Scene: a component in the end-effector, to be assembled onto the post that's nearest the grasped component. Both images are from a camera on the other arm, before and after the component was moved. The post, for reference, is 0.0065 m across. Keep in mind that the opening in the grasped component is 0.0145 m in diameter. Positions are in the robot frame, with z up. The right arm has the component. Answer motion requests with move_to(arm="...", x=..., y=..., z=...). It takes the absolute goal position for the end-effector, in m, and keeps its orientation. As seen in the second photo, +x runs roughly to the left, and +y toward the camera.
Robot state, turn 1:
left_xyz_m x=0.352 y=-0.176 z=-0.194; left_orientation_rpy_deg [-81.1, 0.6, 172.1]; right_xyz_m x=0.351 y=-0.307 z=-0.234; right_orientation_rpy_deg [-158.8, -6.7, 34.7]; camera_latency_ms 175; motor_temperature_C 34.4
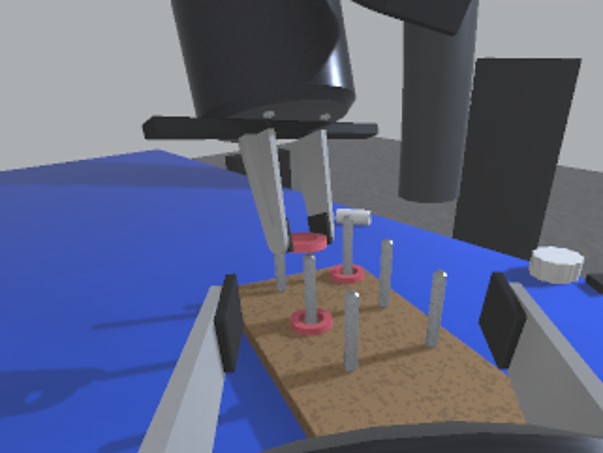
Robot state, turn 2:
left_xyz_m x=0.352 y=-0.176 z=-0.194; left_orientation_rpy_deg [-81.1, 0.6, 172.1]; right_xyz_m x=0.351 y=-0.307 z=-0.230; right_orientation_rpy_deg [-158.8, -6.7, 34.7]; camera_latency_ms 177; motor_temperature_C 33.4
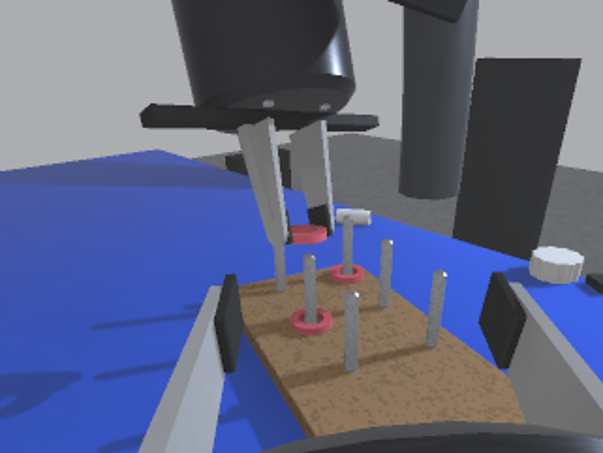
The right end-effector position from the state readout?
x=0.351 y=-0.307 z=-0.230

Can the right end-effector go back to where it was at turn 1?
move_to(arm="right", x=0.351, y=-0.307, z=-0.234)
